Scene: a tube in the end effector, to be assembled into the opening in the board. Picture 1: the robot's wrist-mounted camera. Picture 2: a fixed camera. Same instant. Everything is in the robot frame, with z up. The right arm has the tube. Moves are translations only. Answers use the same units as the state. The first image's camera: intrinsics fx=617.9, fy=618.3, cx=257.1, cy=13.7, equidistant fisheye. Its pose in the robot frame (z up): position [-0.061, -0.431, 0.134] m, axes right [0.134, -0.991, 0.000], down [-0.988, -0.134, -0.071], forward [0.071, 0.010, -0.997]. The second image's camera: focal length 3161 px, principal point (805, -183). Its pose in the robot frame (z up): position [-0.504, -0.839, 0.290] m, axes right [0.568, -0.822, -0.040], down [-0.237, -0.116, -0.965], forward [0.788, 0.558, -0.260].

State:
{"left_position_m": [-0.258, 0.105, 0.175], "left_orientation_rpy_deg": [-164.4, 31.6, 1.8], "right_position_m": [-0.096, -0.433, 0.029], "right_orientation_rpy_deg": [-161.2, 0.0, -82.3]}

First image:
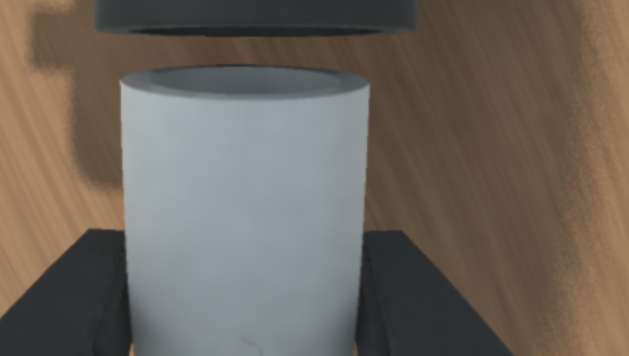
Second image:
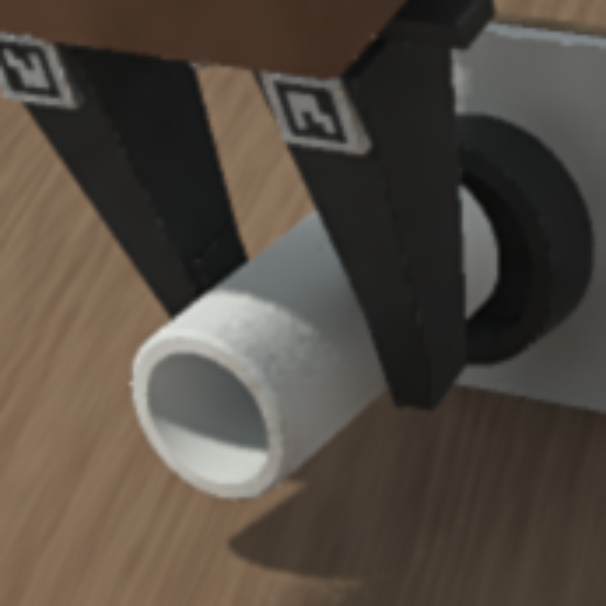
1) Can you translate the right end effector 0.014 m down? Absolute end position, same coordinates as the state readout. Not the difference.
[-0.096, -0.433, 0.015]
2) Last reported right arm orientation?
[-161.2, 0.0, -82.3]
